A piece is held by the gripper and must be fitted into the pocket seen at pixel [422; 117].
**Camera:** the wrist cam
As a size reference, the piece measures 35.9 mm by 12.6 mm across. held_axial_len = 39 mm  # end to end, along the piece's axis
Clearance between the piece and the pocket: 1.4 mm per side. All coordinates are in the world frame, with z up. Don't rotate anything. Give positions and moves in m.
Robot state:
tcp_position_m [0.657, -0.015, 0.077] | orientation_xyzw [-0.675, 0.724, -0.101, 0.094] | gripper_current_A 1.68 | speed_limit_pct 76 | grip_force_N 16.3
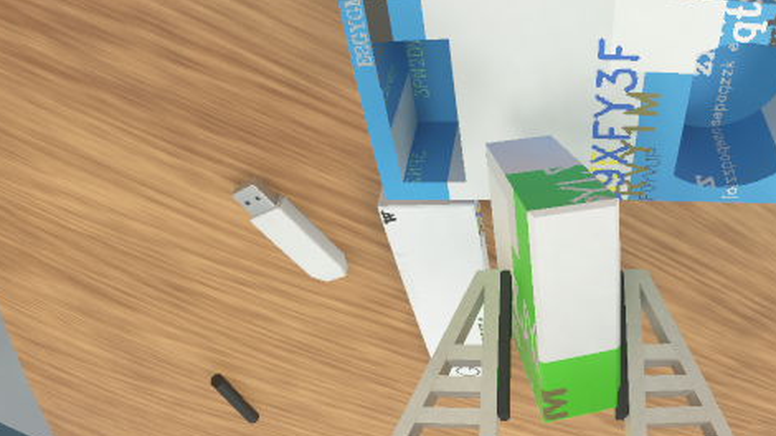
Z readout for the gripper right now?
0.077 m
